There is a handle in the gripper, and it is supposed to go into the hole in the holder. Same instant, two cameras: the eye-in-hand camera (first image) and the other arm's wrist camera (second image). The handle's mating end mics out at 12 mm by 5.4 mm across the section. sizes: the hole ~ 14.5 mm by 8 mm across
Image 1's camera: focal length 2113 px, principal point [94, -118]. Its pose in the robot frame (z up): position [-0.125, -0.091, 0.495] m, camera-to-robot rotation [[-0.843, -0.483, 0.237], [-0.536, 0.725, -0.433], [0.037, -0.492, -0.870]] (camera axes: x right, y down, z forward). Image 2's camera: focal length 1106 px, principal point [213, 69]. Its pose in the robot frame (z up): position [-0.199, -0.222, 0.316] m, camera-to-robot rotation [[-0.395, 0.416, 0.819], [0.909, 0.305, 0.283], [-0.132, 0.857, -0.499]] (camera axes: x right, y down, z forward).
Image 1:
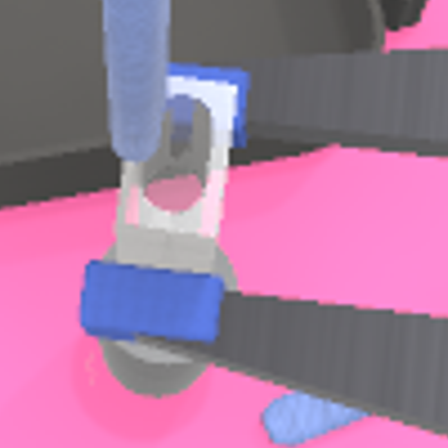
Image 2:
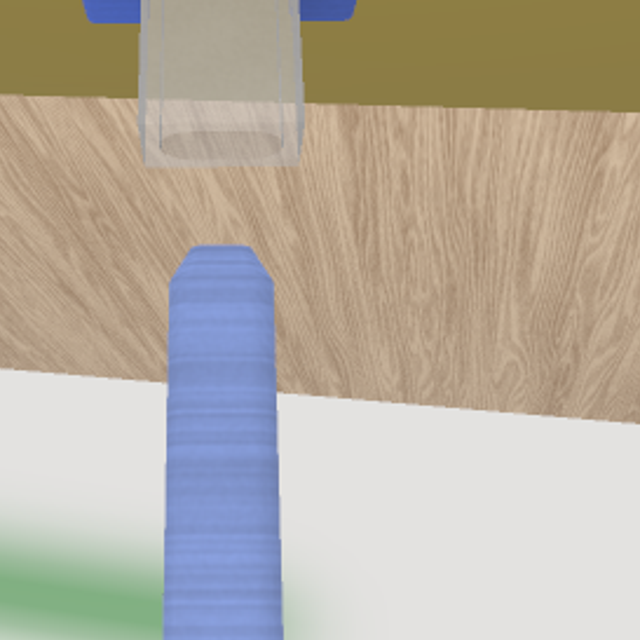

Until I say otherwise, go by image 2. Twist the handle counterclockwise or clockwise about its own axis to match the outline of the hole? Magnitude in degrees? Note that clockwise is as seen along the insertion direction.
counterclockwise, 1 degree

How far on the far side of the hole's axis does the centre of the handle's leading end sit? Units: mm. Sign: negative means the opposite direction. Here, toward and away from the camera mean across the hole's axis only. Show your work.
Image 2: leading end at [221, 249], hole at [221, 145]
Image 1: leading end at [140, 121], hole at [177, 152]
Let g be the gap along the axis, d the offset away from image 2's camera, and s the offset to the right in image 2
s ≈ -0.2 mm
In image 2 it looks 12.0 mm out along the axis: 0.91 g + 0.42 d = 12.0
In image 1 it looks -4.6 mm across the axis (right is positive): -1.0 d - 0.04 s = -4.6
Solving: g = 11.1 mm, d = 4.6 mm
Answer: 4.6

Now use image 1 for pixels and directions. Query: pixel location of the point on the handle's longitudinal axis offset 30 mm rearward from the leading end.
[138, 40]

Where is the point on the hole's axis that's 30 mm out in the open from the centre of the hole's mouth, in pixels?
[183, 81]

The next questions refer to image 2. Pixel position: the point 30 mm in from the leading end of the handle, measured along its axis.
[222, 528]

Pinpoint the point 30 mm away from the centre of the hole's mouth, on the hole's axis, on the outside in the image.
[224, 408]

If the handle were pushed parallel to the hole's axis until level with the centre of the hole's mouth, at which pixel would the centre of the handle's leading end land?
[220, 161]

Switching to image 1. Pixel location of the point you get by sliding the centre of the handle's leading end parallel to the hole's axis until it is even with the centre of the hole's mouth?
[139, 145]
